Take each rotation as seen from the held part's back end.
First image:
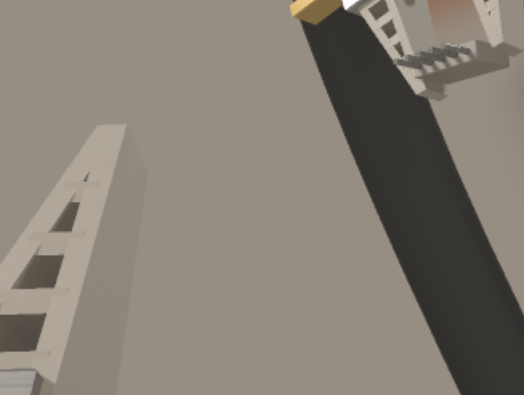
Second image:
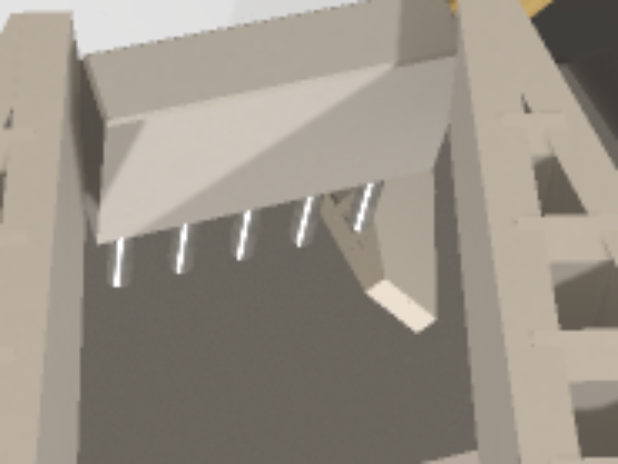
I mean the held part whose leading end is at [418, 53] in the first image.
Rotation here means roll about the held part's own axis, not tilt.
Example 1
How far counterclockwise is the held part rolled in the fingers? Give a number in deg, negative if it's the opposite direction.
17
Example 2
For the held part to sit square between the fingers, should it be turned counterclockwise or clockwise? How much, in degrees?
17° clockwise
